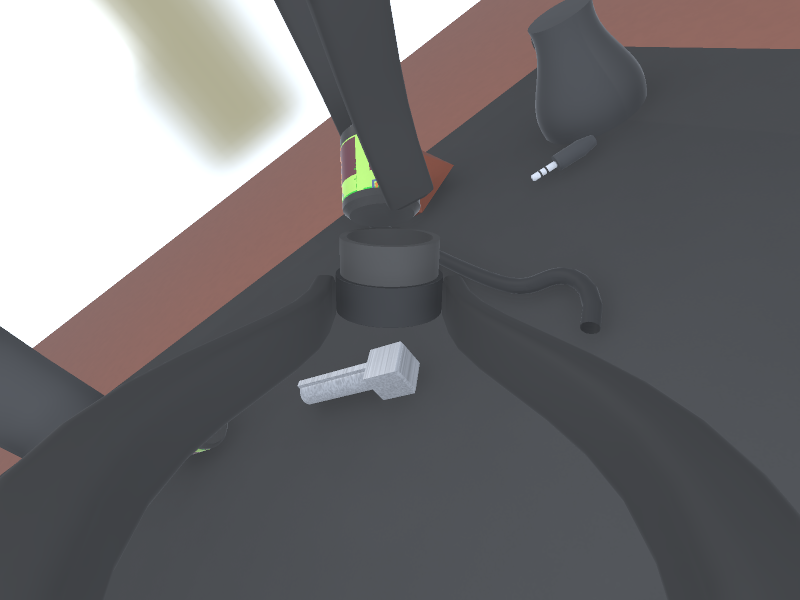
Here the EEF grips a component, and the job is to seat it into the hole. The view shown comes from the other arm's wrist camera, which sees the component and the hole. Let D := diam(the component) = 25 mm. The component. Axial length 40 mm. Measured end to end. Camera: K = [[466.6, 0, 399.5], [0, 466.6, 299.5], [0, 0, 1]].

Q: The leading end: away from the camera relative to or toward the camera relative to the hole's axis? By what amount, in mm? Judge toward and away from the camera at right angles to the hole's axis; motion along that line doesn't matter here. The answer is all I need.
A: 6 mm away

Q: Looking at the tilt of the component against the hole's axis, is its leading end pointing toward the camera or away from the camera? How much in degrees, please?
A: 29.5° toward

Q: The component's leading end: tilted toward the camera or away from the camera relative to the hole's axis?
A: Toward

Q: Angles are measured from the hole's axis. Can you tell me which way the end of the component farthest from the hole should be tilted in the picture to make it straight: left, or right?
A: Right

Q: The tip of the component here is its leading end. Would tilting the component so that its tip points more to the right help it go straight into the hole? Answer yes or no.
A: no
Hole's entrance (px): (389, 236)
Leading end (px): (382, 215)
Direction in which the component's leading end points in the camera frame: [0.06, 0.98, -0.18]
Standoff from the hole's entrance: 5 mm
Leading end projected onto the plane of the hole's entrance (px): (381, 232)
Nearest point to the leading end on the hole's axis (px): (390, 219)
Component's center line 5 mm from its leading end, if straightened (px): (382, 200)
